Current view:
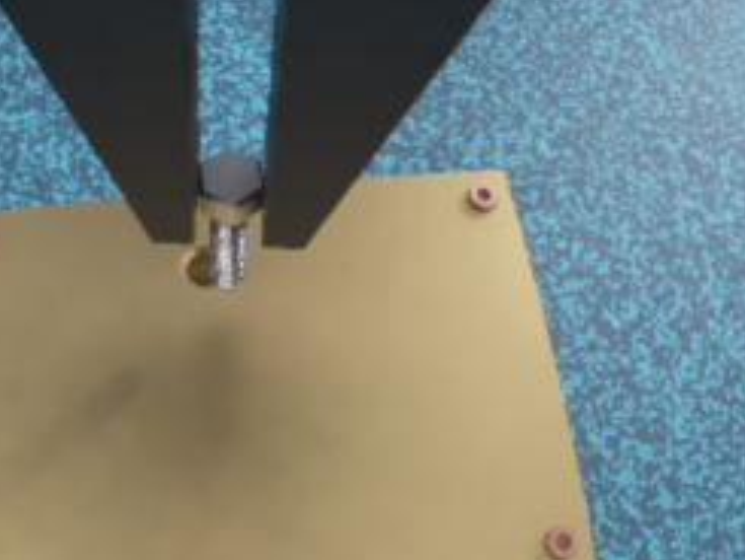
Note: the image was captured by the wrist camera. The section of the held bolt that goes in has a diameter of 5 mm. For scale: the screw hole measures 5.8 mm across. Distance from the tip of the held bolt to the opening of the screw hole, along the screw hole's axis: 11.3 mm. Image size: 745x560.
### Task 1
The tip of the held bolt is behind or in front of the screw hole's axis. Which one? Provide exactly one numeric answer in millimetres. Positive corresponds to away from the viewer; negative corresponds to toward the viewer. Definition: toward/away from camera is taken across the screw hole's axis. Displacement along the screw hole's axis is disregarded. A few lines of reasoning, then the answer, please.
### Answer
Tip at (227, 276), screw hole at (204, 267)
Gap along the axis ≈ 11.3 mm
Pushed straight in, it lands at (224, 308)
Its miss has a component of 40.1 px toward the viewer
Scale that way ≈ 5.84 px/mm
Offset = 40.1 / 5.84 = 6.9 mm
So: -6.9

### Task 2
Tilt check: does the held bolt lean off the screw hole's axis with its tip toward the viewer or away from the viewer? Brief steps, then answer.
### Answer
If it were straight, the held bolt would be seen about 26° from end-on
It's seen about 29° from end-on
Its back end leans 29 - 26 = 3° away from the viewer, so its tip points toward the viewer
So: Toward

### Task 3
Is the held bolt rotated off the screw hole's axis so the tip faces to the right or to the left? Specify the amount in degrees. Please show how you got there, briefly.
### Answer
Tip at (227, 276)
20 mm back along its center line: (230, 198)
If it were straight, that would be at (232, 205)
The difference has a component of 2.8 px to the left
At about 8.14 px/mm, that's 2.8 / 8.14 = 0.3 mm
Its back end leans asin(0.3 / 20) = 1° that way, so its tip points to the right
So: 1° right
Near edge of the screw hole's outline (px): (203, 284)
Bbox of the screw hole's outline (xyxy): [185, 250, 222, 284]
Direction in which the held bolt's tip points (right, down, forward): [0.04, 0.40, 0.92]
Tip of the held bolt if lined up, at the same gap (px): (205, 232)
